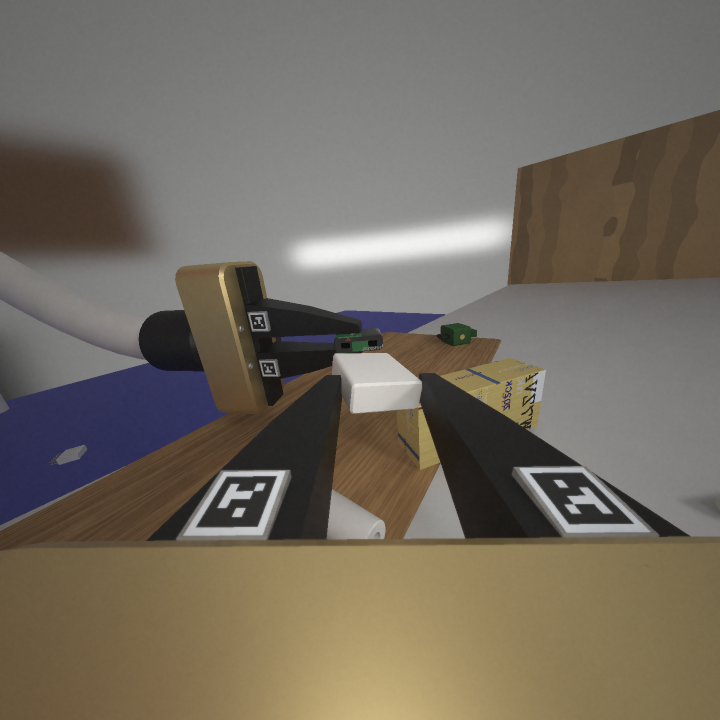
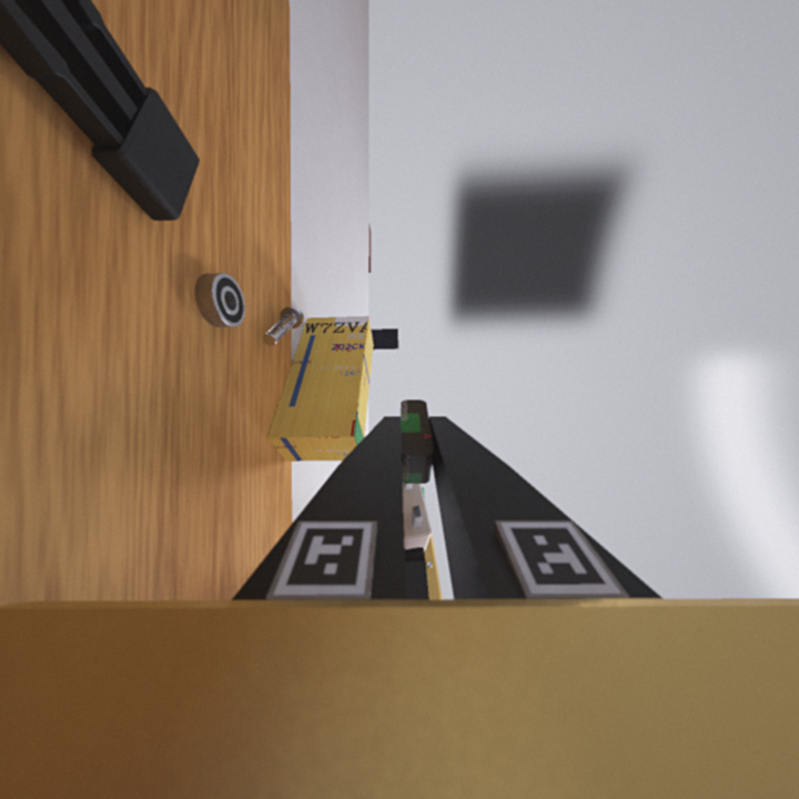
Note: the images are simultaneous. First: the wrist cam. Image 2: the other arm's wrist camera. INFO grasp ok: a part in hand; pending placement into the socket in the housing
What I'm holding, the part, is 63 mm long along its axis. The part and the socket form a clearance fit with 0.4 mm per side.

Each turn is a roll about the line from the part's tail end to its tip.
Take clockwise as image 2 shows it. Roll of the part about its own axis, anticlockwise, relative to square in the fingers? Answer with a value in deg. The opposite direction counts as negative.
7

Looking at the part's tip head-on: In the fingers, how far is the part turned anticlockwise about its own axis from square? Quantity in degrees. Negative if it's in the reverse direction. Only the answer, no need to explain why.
7

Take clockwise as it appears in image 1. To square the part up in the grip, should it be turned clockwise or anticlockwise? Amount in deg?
7° anticlockwise

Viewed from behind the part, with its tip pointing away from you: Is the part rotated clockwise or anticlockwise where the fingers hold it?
clockwise
